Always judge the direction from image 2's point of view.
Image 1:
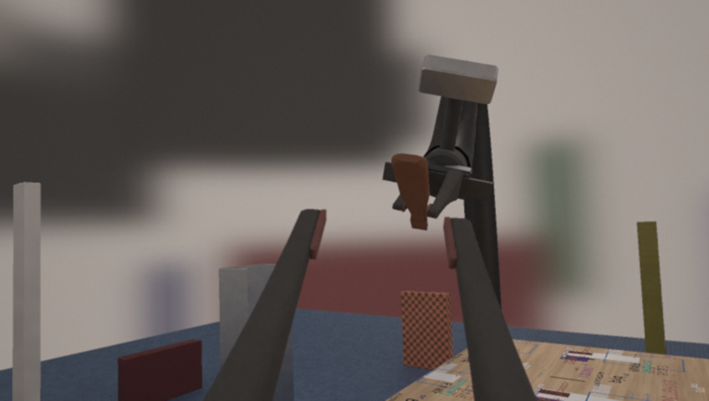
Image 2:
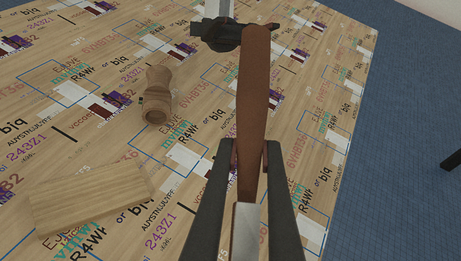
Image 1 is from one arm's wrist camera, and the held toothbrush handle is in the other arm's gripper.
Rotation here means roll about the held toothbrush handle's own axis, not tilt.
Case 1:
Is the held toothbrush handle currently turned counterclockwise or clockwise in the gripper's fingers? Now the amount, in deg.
Clockwise, 5°
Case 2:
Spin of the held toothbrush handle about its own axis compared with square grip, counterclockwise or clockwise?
Clockwise
